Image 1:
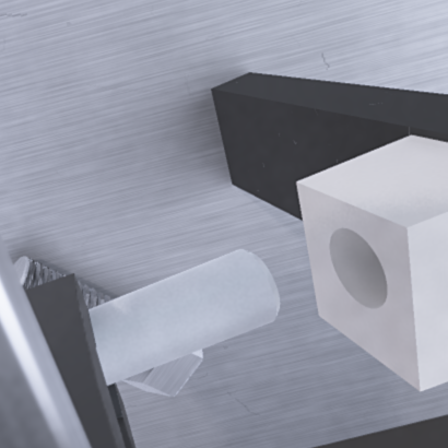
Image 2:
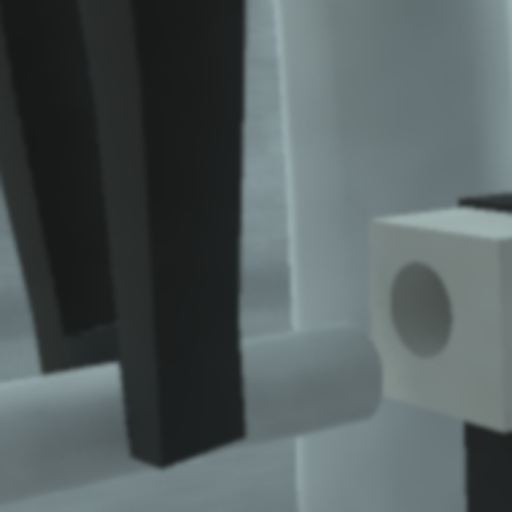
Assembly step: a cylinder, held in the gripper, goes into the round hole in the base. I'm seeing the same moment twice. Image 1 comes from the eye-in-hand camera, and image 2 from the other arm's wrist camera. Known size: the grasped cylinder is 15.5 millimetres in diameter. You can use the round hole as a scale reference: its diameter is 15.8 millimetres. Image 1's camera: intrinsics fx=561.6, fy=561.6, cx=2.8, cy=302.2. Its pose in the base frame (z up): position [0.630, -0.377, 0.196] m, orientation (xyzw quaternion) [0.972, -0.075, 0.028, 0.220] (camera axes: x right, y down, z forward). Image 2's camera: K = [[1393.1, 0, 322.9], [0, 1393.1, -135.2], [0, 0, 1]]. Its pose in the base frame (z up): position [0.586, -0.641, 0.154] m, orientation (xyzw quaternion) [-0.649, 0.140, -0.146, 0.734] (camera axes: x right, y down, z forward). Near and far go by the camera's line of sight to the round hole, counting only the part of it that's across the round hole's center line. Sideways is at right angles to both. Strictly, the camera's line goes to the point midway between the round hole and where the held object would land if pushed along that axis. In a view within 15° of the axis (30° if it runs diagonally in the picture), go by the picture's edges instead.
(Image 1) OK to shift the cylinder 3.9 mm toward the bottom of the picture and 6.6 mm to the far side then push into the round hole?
No. That move goes the wrong way. Move the cylinder 3.9 mm toward the bottom of the picture and 6.6 mm to the near side. Then slide it straight in.
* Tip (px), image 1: (262, 282)
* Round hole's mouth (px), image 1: (356, 268)
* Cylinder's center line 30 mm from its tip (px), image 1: (118, 339)
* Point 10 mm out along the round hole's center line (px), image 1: (303, 289)
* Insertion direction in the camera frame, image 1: [0.92, -0.38, -0.09]
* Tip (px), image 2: (359, 370)
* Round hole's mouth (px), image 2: (420, 309)
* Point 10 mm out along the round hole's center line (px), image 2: (375, 317)
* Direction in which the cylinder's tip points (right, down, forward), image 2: [0.79, 0.06, 0.61]
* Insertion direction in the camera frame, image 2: [0.79, 0.06, 0.61]
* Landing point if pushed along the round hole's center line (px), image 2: (423, 357)
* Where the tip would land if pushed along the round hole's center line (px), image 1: (331, 255)
